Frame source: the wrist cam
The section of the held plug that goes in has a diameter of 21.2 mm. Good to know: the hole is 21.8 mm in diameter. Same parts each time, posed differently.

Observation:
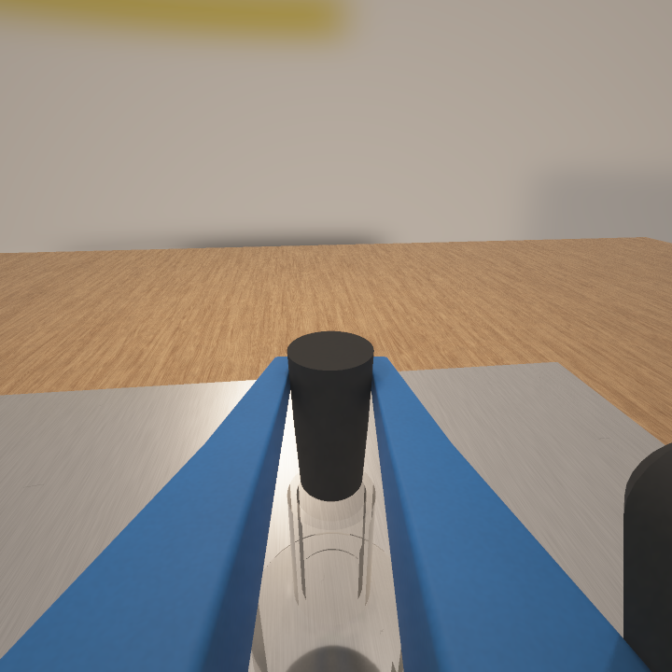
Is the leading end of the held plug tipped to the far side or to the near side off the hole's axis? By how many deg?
0.0°
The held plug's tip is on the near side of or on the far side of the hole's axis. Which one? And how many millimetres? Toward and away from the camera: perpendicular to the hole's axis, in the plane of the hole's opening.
0 mm
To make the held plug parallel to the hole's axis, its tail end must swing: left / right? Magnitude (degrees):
0.0°
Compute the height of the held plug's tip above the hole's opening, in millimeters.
6

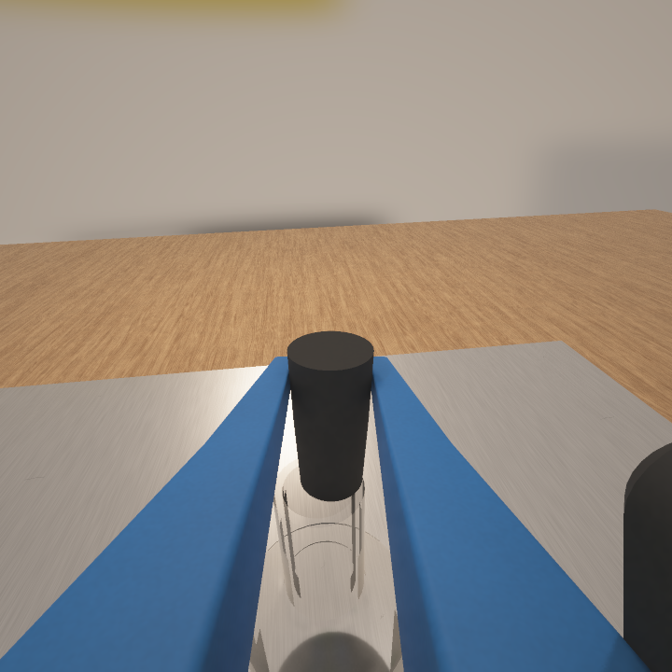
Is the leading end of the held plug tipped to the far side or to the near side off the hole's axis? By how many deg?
2.4° to the near side
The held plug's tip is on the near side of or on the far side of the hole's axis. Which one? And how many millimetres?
3 mm to the far side
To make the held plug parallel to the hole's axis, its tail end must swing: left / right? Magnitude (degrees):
1.8° left
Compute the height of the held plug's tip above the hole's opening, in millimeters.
1

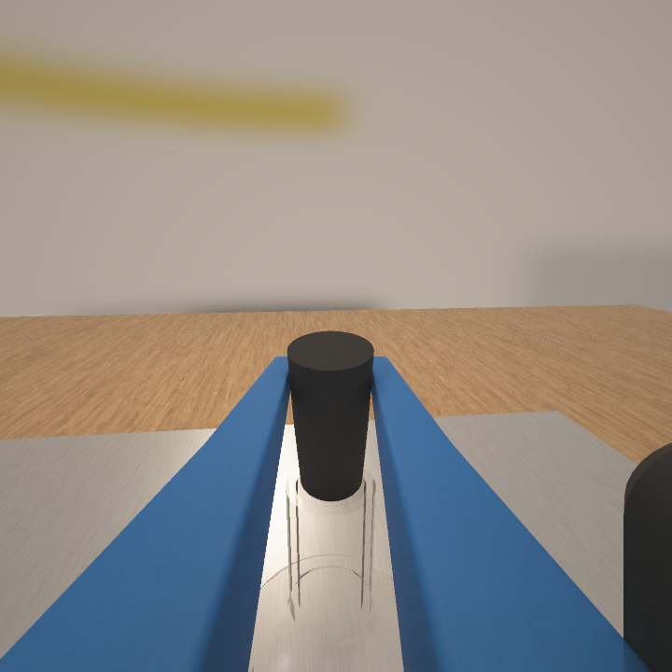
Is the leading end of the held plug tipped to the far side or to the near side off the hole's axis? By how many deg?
9.6° to the far side
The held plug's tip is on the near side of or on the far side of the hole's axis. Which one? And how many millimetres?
0 mm
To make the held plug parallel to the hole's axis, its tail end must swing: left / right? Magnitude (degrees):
0.4° right
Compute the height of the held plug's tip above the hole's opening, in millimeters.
3

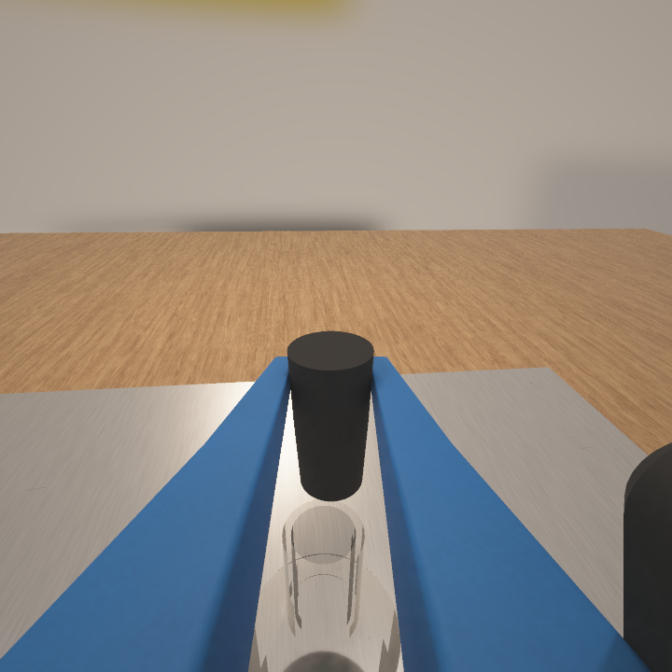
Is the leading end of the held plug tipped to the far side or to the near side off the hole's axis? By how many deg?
2.2° to the near side
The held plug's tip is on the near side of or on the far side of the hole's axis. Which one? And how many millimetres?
0 mm
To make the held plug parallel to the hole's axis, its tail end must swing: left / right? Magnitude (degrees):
1.0° right
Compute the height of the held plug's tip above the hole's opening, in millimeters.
26

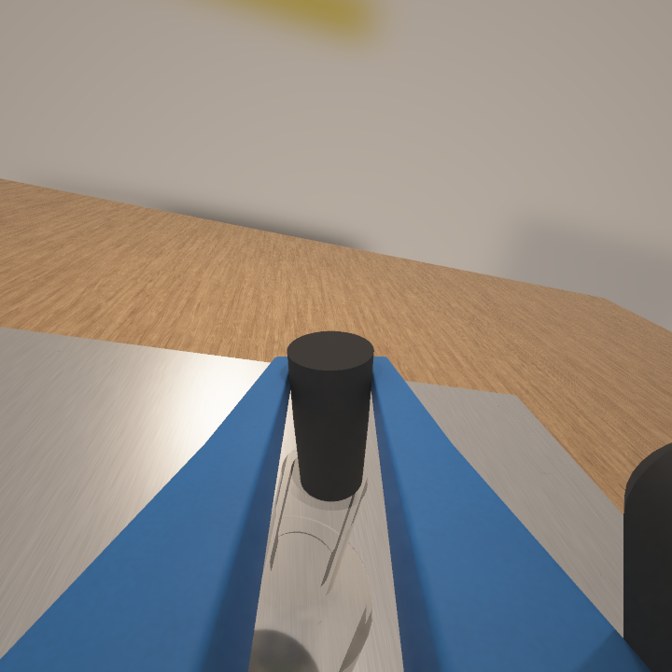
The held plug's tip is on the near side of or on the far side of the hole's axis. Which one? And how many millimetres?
3 mm to the near side
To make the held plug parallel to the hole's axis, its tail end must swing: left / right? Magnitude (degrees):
12.4° right
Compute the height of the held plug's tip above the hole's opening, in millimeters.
3

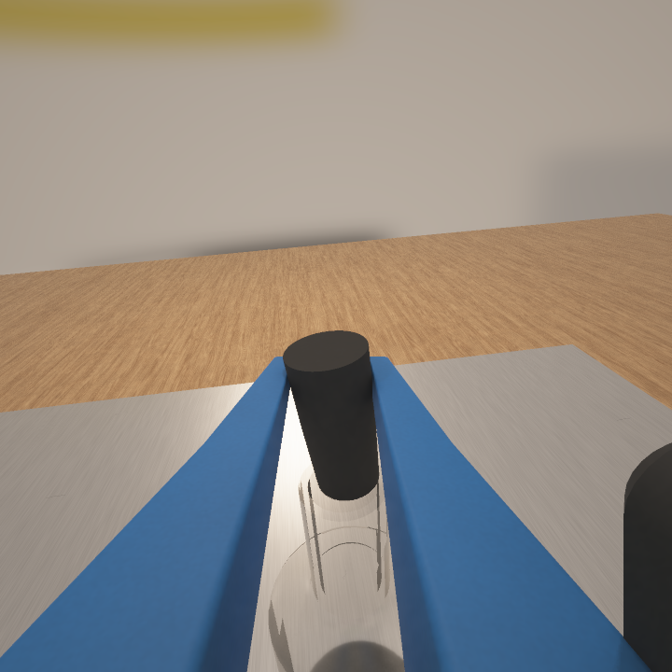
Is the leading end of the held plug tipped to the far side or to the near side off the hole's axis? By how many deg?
0.4° to the near side
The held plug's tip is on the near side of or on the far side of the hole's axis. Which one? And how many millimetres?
0 mm
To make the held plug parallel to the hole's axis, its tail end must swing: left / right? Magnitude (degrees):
4.5° right
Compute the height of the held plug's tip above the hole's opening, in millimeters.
2

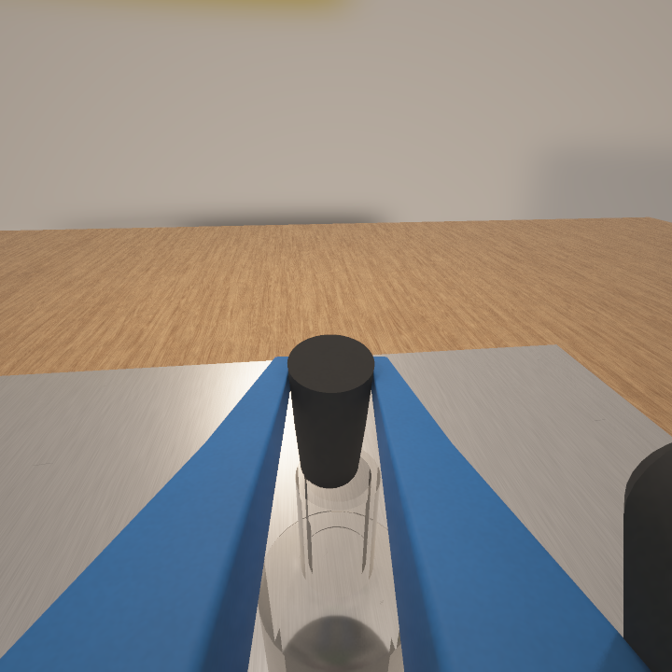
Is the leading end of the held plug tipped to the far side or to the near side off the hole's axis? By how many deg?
10.1° to the far side
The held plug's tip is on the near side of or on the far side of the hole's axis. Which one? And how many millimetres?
2 mm to the far side
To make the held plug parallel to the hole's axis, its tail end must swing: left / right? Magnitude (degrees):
0.8° left
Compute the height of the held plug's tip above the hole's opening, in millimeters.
3
